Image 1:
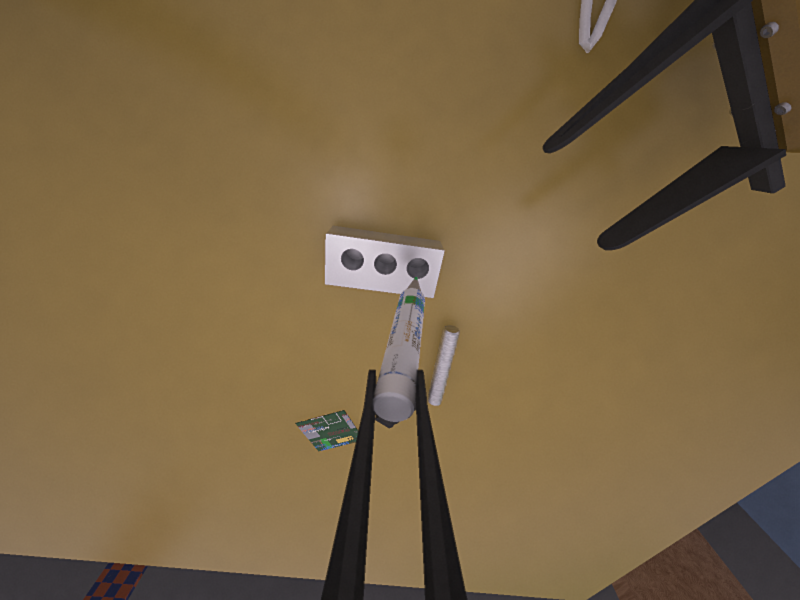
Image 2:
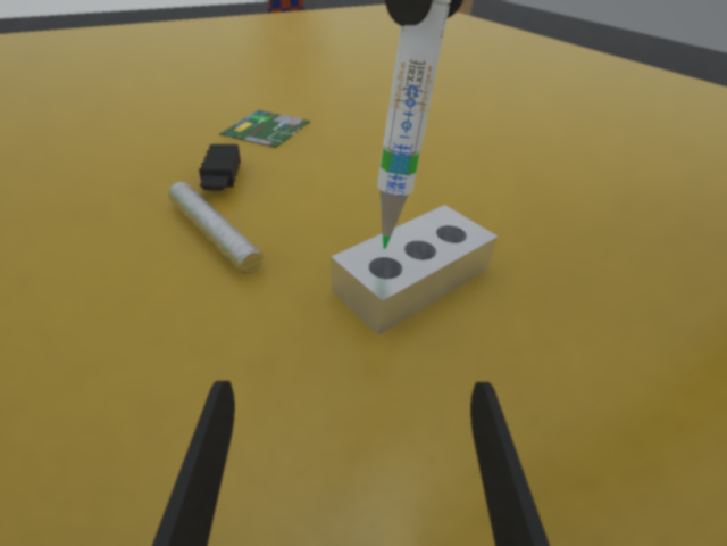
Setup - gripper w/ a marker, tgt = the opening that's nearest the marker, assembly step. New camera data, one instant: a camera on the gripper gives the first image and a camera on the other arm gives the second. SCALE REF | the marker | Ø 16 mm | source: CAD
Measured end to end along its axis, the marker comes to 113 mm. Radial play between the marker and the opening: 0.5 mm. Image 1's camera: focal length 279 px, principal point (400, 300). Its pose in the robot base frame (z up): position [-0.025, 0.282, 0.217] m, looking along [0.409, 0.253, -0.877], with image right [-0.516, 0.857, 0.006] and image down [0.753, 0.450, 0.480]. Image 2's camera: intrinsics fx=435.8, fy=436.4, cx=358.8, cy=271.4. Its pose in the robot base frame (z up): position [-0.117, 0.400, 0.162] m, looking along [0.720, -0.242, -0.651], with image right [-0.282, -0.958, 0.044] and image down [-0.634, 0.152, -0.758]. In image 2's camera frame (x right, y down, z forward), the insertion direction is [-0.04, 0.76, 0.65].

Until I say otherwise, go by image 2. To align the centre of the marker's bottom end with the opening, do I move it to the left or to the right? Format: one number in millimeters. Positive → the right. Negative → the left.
+2
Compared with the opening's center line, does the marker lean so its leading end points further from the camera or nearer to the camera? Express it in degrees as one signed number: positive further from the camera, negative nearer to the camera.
-7
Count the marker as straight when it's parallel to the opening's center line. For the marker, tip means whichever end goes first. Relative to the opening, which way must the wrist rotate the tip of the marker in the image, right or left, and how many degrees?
Right, 3 degrees
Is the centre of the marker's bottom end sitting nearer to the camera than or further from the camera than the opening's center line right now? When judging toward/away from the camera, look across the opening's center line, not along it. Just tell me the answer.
further
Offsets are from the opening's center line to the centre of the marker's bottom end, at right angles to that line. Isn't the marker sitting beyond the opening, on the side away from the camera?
Yes
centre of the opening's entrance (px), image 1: (417, 268)
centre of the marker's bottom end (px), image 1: (416, 277)
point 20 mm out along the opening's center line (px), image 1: (419, 279)
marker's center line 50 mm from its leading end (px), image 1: (409, 315)
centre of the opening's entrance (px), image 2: (385, 267)
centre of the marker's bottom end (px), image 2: (384, 248)
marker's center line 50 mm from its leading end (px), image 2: (402, 146)
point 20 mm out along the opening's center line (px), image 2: (389, 234)
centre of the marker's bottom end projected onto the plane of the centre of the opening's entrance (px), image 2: (382, 263)
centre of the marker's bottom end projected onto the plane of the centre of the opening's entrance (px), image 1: (415, 272)
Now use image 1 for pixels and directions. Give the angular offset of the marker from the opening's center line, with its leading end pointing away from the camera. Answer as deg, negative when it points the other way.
0
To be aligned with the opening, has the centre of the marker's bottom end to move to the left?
no
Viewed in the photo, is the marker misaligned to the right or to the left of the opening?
Left
